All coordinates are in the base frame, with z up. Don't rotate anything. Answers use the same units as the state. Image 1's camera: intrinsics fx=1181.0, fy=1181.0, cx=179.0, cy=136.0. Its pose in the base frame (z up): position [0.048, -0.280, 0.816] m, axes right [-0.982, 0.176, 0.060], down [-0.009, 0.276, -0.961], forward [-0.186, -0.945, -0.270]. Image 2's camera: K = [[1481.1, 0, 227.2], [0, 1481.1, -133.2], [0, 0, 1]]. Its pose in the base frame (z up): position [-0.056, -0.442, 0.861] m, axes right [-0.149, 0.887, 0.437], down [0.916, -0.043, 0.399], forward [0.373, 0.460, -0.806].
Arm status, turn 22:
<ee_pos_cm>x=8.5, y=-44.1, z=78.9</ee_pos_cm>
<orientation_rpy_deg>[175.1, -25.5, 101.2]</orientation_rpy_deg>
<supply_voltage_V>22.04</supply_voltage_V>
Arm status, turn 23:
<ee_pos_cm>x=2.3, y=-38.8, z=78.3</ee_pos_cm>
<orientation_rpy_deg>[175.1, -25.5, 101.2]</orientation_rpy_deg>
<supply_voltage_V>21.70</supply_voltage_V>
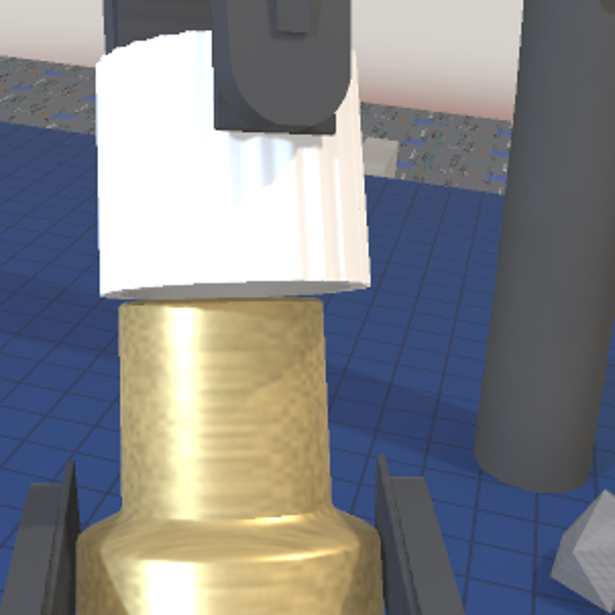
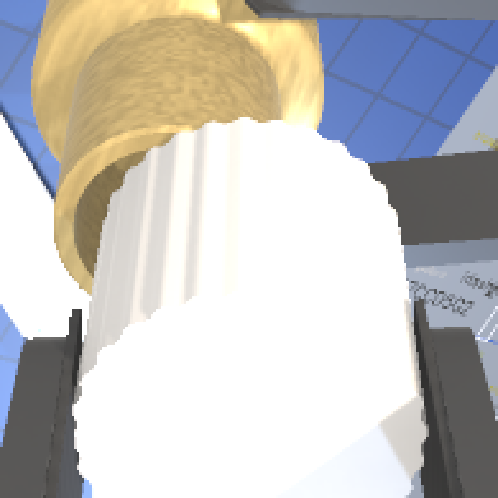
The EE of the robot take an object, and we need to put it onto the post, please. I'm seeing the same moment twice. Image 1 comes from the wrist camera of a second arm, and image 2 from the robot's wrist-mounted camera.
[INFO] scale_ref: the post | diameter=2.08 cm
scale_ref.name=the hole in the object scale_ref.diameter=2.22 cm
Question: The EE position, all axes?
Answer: x=2.3, y=-38.8, z=78.3
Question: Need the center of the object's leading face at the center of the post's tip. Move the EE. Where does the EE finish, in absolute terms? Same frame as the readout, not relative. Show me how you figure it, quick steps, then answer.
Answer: Now at x=2.3, y=-38.8, z=78.3
Move by x=0.0, y=-0.6, z=-0.4
x: 2.3 + 0.0 = 2.3
y: -38.8 - 0.6 = -39.4
z: 78.3 - 0.4 = 77.9
Answer: x=2.3, y=-39.4, z=77.9
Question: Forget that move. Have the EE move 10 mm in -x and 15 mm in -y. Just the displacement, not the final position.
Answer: x=-1.0, y=-1.5, z=0.0
